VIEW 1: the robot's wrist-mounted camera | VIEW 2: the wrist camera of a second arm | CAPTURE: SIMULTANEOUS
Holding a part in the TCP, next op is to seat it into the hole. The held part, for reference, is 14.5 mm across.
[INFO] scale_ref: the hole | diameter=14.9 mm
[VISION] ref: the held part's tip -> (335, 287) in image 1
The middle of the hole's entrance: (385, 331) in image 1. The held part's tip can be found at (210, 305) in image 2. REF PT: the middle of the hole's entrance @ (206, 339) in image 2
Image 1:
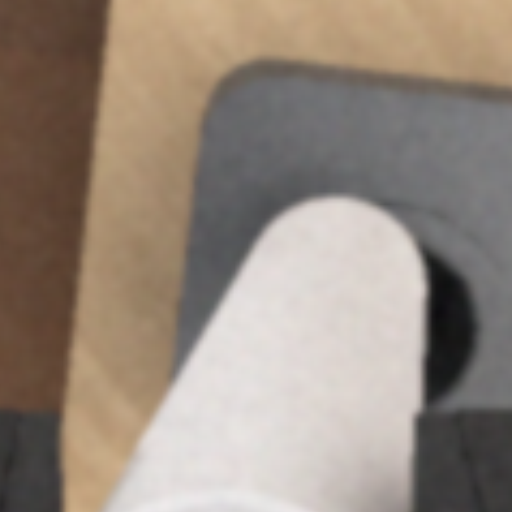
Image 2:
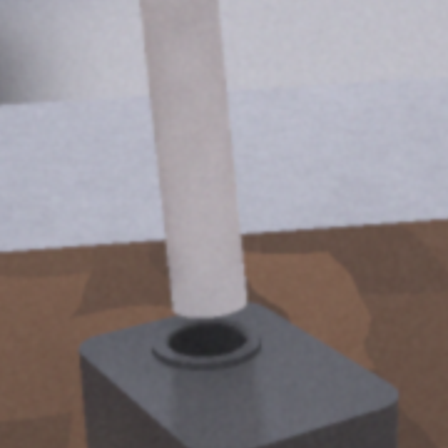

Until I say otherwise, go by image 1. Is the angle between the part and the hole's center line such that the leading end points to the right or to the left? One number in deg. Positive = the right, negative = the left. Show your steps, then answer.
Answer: Leading end at (335, 287)
50 mm back along its center line: (298, 412)
If it were straight, that would be at (379, 413)
The difference has a component of 80.5 px to the left
At about 16.75 px/mm, that's 80.5 / 16.75 = 4.8 mm
Its rear end leans asin(4.8 / 50) = 6° that way, so its leading end points to the right
So: +6

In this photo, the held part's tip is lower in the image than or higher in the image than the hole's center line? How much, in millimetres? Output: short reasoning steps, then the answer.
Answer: Leading end at (335, 287), hole at (385, 331)
Gap along the axis ≈ 4.6 mm
Pushed straight in, it lands at (332, 279)
Its miss has a component of 52.0 px toward the top of the picture
Scale that way ≈ 11.88 px/mm
Offset = 52.0 / 11.88 = 4.4 mm
So: 4.4 mm higher
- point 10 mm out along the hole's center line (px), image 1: (395, 352)
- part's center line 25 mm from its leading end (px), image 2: (197, 181)
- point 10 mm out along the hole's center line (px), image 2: (204, 291)
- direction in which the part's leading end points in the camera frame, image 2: [0.10, 0.96, 0.27]
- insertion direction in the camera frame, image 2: [0.04, 0.94, 0.34]
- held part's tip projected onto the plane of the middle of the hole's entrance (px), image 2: (210, 326)
